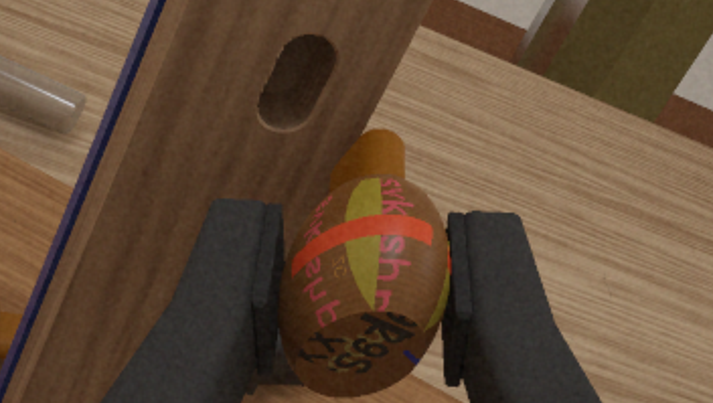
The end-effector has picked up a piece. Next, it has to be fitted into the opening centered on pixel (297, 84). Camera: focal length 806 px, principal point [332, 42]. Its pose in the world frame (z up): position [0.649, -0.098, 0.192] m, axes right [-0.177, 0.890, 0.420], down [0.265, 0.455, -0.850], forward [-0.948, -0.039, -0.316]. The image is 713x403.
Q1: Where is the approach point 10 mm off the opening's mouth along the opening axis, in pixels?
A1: [309, 119]
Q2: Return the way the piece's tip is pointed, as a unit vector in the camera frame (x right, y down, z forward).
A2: [0.06, -0.59, 0.81]
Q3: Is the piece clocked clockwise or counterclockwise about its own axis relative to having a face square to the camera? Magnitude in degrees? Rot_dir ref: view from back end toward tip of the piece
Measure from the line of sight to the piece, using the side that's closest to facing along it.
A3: clockwise, 30°
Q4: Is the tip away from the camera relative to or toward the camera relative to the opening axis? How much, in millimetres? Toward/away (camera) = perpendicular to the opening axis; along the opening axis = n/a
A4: away, 15.1 mm
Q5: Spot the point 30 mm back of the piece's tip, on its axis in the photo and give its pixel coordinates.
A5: [360, 334]
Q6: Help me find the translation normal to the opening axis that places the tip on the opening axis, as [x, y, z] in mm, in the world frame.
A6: [5.9, -13.1, 7.1]
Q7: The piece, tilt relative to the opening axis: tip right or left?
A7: right
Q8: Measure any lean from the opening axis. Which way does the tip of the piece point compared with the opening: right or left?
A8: Right
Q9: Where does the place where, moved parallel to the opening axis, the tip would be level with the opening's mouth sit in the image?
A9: [362, 149]
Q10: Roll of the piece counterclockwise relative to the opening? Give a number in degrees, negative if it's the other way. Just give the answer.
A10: -4
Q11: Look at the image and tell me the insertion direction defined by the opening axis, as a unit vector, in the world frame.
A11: [-0.91, -0.41, 0.00]
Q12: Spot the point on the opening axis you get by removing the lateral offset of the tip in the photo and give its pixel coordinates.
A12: [300, 94]
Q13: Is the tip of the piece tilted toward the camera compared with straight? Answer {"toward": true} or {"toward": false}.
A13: {"toward": true}
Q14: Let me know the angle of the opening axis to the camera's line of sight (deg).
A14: 30°
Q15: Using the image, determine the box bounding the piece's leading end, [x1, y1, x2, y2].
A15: [332, 128, 402, 190]
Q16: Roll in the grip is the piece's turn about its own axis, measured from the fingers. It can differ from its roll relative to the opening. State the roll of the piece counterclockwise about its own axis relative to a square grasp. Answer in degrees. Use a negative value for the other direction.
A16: -30
